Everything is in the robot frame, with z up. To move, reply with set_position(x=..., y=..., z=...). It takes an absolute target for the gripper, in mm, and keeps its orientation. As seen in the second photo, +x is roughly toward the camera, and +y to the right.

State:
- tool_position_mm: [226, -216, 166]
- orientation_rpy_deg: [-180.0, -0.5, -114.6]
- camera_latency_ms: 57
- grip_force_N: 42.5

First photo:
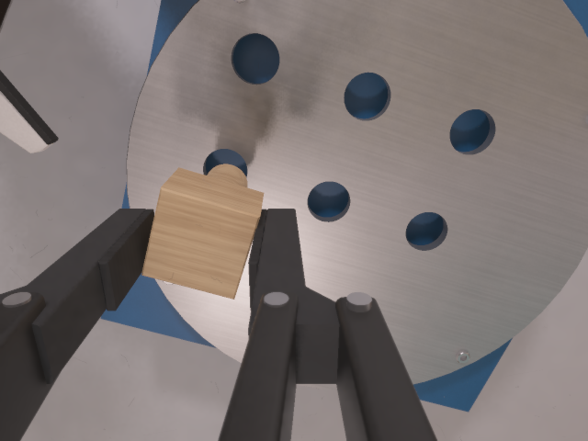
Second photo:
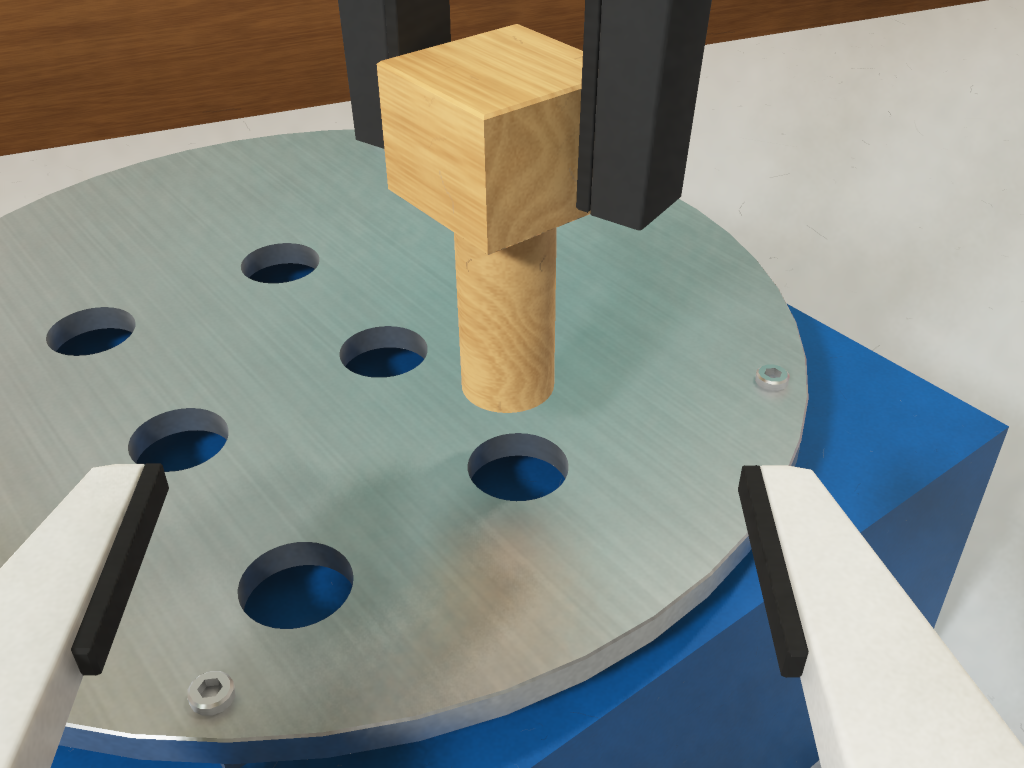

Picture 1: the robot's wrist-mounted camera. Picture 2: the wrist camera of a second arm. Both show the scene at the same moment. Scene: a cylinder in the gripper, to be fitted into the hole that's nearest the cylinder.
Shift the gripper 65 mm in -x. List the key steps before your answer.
Now at [226, -216, 166]
Move by [-65, 0, 0]
x: 226 - 65 = 161
y: -216 + 0 = -216
z: 166 + 0 = 166
Final answer: set_position(x=161, y=-216, z=166)
